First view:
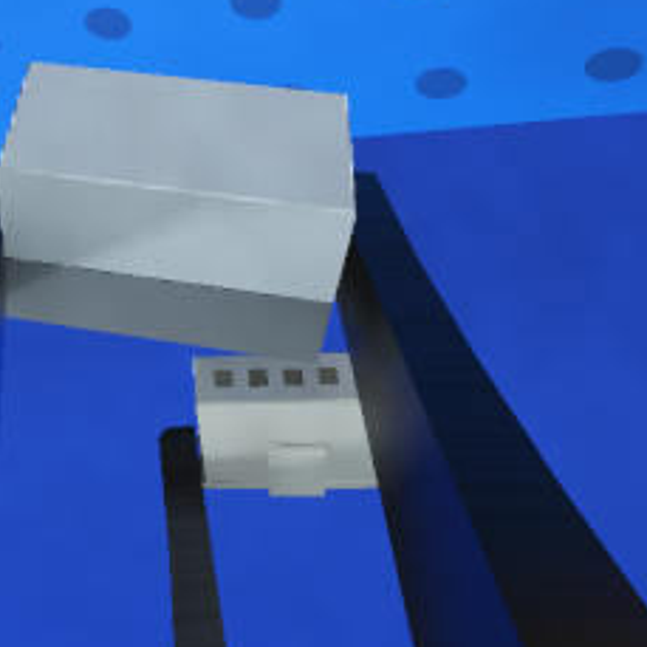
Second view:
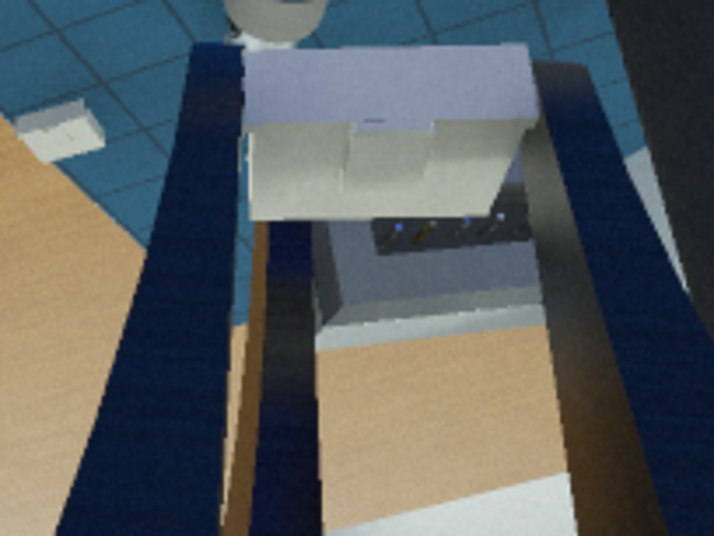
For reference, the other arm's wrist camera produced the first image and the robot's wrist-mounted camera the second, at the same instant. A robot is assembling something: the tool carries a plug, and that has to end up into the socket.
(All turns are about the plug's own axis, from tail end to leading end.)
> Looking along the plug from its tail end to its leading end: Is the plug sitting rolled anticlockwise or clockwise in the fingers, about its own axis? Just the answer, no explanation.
Anticlockwise
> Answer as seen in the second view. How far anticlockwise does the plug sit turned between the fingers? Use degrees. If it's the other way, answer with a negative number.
4.8
